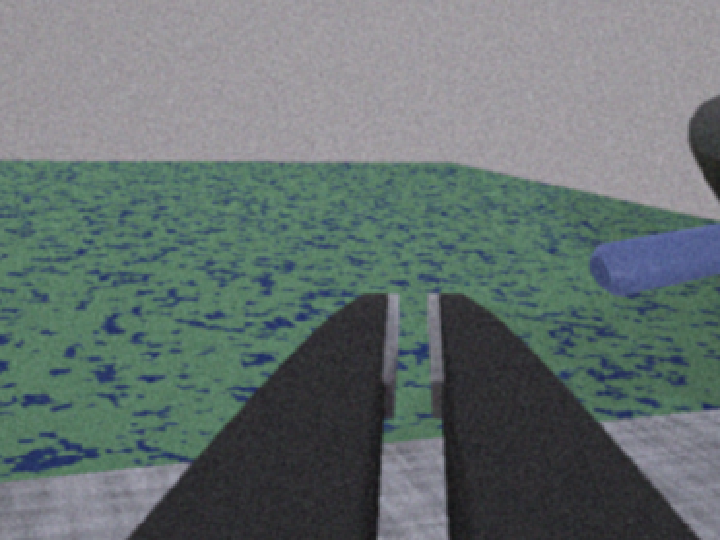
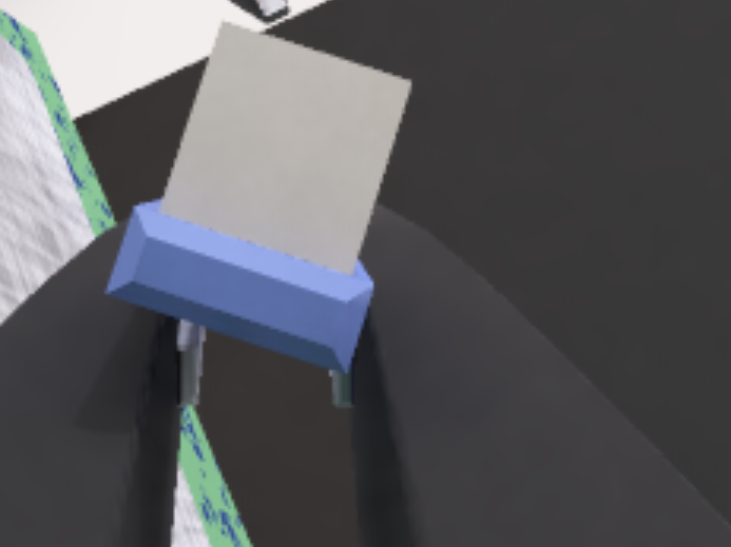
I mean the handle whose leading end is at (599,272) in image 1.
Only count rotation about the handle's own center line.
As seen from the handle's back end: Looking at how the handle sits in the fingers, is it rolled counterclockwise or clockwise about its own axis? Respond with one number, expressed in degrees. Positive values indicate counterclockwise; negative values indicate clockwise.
-18

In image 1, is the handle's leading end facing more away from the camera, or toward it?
toward

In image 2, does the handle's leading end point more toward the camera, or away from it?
away
